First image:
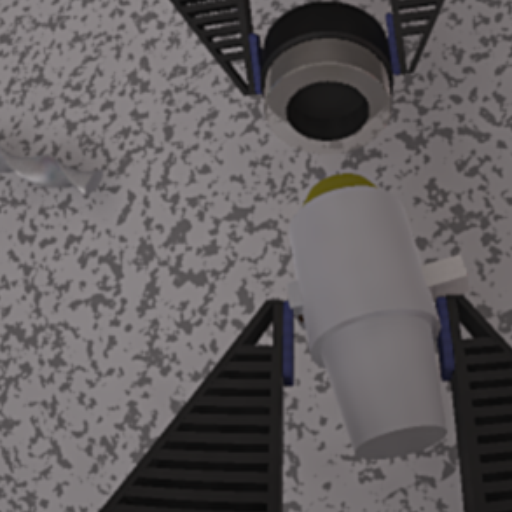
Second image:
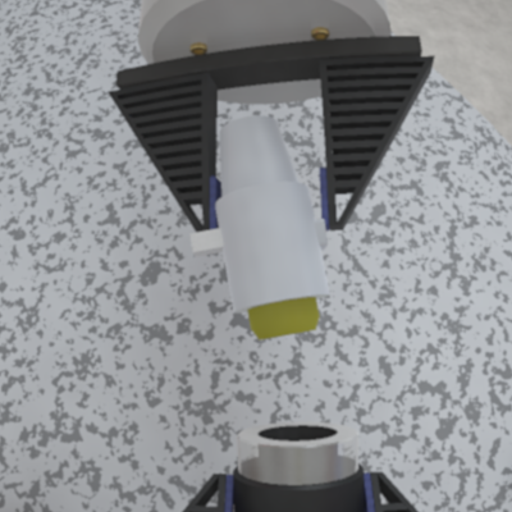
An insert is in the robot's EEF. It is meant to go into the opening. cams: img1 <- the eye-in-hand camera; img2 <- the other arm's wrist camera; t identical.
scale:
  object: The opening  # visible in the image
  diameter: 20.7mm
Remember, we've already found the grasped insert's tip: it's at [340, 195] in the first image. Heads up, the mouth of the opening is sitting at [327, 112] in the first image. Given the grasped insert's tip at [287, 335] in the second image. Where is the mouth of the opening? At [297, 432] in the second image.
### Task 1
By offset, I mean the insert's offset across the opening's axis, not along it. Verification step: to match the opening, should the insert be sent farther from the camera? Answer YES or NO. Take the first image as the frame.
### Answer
NO
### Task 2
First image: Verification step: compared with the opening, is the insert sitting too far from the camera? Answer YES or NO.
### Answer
YES
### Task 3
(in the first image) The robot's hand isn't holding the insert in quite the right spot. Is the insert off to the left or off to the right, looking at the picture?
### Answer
It's off to the right.
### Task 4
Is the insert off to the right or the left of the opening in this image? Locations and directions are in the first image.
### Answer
The right
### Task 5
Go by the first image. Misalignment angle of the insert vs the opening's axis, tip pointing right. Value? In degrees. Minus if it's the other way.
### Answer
-9
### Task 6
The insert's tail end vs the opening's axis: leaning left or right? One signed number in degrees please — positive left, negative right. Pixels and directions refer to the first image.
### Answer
-9
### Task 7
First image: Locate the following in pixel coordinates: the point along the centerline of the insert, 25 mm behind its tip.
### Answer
[363, 290]
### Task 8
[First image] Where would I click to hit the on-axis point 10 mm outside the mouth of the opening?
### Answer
[328, 142]
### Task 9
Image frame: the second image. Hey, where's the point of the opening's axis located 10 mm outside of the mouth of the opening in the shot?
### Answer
[297, 394]
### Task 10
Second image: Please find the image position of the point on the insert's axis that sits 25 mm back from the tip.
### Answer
[270, 241]
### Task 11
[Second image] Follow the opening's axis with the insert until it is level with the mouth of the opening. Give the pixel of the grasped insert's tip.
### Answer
[289, 431]
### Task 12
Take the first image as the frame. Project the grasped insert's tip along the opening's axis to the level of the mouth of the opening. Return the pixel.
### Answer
[337, 115]
